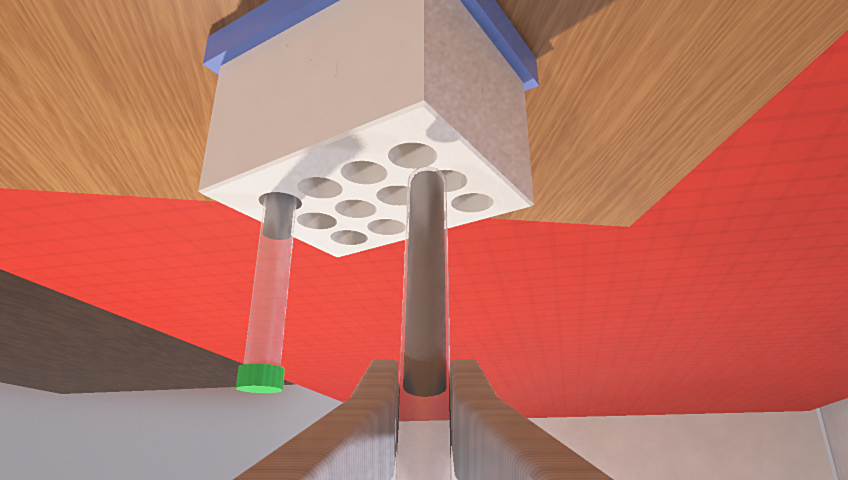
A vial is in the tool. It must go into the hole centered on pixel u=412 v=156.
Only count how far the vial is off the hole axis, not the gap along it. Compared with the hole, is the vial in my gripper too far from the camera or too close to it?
It's too close to the camera.

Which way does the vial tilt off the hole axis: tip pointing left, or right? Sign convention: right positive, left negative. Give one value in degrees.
1

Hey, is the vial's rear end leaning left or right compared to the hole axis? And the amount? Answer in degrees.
Left, 1°

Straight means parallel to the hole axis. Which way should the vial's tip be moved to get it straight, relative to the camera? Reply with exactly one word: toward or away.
toward

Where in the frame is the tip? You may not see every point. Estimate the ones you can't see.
(427, 178)

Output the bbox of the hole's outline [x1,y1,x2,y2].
[387, 142, 437, 168]

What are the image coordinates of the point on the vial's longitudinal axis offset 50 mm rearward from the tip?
(425, 362)

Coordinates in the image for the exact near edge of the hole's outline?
(412, 142)

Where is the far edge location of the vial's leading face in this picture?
(426, 191)

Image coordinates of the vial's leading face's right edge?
(444, 179)

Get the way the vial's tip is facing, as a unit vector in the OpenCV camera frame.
[0.01, -0.77, 0.64]

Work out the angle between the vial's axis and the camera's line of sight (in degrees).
45°

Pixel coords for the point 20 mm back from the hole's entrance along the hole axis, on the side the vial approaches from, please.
(411, 225)

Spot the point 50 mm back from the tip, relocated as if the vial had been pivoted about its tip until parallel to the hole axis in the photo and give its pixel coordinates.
(427, 385)

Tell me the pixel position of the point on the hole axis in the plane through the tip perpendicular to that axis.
(412, 187)

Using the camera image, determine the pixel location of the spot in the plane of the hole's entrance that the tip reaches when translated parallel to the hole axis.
(427, 146)
